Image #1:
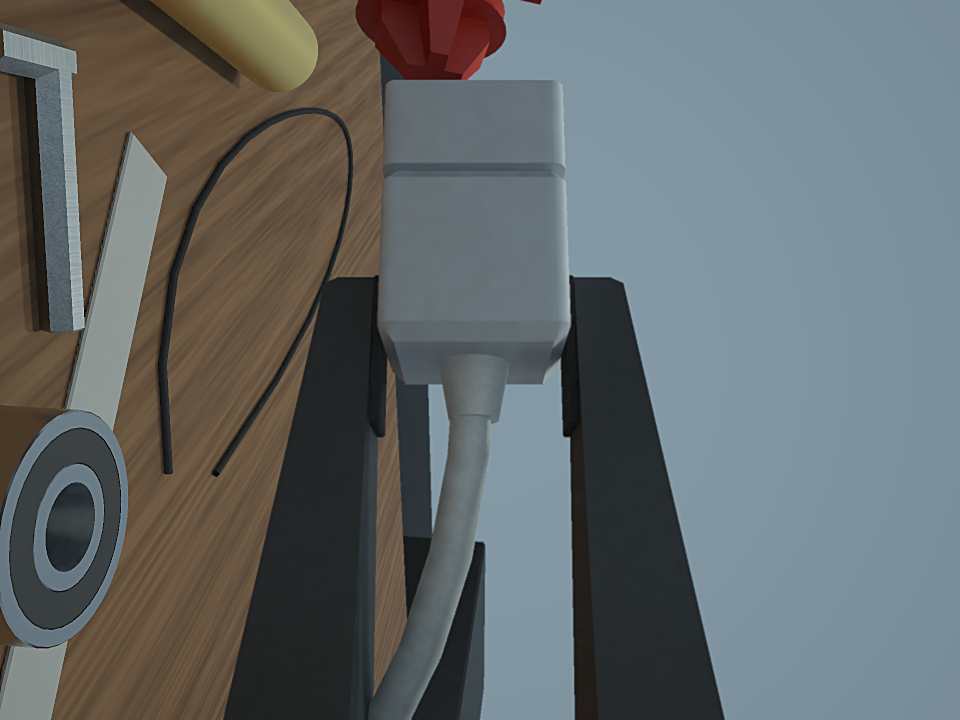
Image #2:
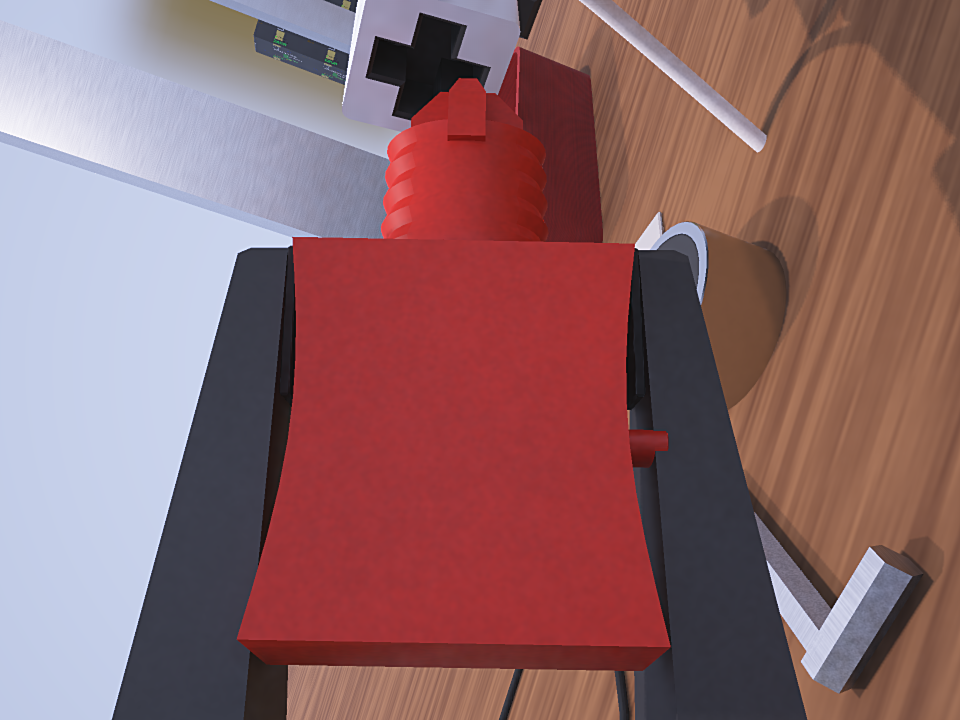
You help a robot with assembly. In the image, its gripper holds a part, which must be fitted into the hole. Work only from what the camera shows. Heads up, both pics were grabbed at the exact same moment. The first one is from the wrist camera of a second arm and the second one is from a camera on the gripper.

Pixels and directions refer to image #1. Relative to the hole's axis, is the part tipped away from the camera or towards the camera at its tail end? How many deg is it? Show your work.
Tip at [432, 75]
10 mm back along its center line: [431, 17]
If it were straight, that would be at [434, 3]
The difference has a component of 12.5 px away from the camera
At about 5.63 px/mm, that's 12.5 / 5.63 = 2.2 mm
Its tail end leans asin(2.2 / 10) = 13° that way, so its tip points towards the camera
Answer: Away, 13 degrees
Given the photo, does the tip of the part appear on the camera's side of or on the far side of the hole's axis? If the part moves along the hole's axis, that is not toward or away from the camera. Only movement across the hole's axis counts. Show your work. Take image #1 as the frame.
Image #1: tip at [432, 75], hole at [473, 128]
Image #2: tip at [467, 99], hole at [427, 72]
Let g be the gap along the axis, d the offset away from image #1's camera, and s the offset to the right in image #1
s ≈ -4.8 mm
In image #1 it looks 5.9 mm out along the axis: 0.85 g - 0.53 d - 0.01 s = 5.9
In image #2 it looks 2.8 mm out along the axis: 0.51 g + 0.84 d - 0.17 s = 2.8
Solving: g = 6.1 mm, d = -1.3 mm
Answer: Camera's side
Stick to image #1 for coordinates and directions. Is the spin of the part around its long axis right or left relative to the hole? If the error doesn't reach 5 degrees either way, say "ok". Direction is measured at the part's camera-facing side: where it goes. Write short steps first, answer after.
Across its tip, its midline runs from [404, 70] to [460, 81]
Matched to the hole, that would run from [404, 76] to [461, 74]
So it's rolled about 16° right
Answer: Right
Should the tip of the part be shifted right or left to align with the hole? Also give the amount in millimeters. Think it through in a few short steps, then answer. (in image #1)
Tip at [432, 75], hole at [473, 128]
Gap along the axis ≈ 6.1 mm
Pushed straight in, it lands at [432, 121]
Its miss has a component of 41.8 px left
Scale that way ≈ 8.73 px/mm
Offset = 41.8 / 8.73 = 4.8 mm
Answer: Right, 4.8 mm
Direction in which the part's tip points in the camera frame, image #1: [0.04, 0.87, -0.49]
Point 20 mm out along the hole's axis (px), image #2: [424, 169]
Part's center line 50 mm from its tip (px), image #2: [458, 490]
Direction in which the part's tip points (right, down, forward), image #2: [0.01, -0.88, 0.47]
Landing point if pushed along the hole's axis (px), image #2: [467, 72]
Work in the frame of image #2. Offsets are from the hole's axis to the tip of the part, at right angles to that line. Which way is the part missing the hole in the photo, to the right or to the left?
It's missing it to the right.
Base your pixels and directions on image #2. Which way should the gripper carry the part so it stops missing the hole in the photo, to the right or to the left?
It should carry it to the left.
